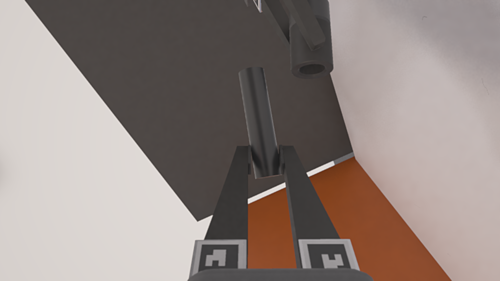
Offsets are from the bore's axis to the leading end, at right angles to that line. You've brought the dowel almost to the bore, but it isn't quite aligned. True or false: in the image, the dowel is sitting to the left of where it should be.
True

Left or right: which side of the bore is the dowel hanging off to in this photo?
left

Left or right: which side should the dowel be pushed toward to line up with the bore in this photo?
right

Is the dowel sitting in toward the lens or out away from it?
in

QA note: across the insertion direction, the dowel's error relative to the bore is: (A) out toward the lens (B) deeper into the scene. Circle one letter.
A

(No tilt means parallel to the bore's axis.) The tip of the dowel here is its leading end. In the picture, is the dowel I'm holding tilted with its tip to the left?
Yes

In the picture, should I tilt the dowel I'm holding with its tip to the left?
No

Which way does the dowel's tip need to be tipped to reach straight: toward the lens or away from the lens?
Away from the lens, by 6°.

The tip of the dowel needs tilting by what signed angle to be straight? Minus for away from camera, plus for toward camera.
-6°
